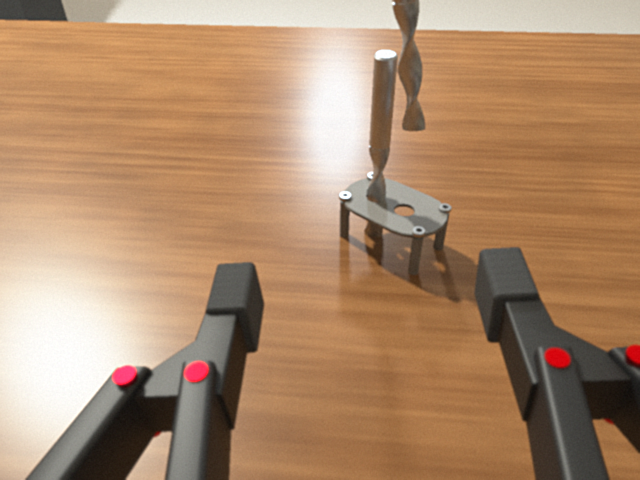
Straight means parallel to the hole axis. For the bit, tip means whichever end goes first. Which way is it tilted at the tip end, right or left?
right
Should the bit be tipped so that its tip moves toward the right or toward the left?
Its tip should move toward the left.
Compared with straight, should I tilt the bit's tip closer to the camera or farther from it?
Closer to the camera.
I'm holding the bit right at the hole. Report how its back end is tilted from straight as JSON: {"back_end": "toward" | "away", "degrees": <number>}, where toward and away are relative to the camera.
{"back_end": "toward", "degrees": 2}
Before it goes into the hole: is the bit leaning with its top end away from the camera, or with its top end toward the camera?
toward
